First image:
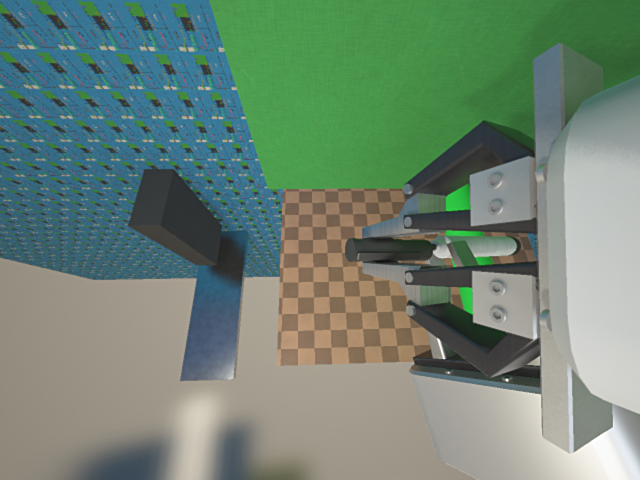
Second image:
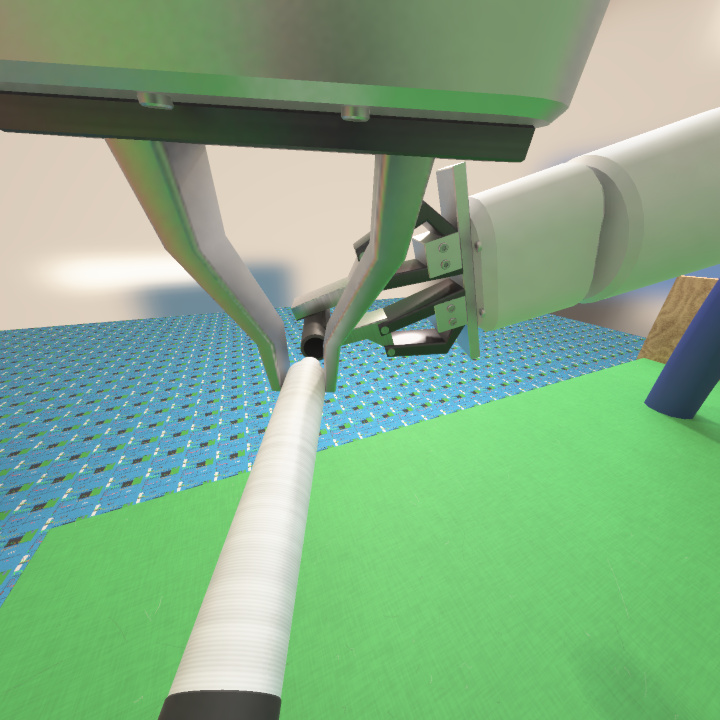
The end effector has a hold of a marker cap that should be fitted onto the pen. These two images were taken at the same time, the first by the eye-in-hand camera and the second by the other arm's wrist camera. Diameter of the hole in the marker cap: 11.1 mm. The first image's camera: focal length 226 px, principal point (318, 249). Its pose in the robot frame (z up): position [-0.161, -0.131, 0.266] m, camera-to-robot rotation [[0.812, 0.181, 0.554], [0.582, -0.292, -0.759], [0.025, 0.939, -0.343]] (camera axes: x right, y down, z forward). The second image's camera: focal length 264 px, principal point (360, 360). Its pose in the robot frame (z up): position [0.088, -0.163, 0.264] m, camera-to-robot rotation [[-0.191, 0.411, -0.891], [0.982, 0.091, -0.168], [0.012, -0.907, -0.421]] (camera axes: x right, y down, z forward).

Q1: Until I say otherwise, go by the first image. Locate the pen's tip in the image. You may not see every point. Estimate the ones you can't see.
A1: (428, 246)
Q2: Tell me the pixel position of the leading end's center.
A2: (425, 250)
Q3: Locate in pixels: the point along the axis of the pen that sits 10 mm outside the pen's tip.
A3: (417, 247)
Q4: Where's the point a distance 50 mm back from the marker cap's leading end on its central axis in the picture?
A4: (358, 250)
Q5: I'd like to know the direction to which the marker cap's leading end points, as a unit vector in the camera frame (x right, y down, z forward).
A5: [0.95, 0.00, 0.31]
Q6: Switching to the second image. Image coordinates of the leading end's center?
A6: (315, 348)
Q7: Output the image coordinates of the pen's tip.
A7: (311, 359)
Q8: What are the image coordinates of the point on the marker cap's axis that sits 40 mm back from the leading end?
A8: (316, 318)
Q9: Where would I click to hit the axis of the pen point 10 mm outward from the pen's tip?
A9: (314, 348)
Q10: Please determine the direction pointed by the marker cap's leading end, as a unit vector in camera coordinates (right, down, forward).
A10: [0.13, 0.49, -0.86]
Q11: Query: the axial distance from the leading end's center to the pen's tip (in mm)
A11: 5.4 mm
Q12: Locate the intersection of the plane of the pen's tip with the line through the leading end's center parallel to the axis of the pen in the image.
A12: (314, 354)
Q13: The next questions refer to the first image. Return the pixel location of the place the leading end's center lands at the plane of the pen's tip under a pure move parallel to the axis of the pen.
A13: (430, 250)
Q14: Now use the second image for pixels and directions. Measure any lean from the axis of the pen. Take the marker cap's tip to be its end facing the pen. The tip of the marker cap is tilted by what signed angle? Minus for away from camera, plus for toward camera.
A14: +5°
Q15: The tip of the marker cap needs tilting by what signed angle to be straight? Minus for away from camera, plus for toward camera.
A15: -5°
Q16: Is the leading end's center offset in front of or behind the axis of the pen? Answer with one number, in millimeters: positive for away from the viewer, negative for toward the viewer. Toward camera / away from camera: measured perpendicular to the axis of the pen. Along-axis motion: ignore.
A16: -3.0
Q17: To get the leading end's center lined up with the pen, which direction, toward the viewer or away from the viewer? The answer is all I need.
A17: Away
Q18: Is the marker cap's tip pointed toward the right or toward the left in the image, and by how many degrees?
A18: Toward the right, 5°
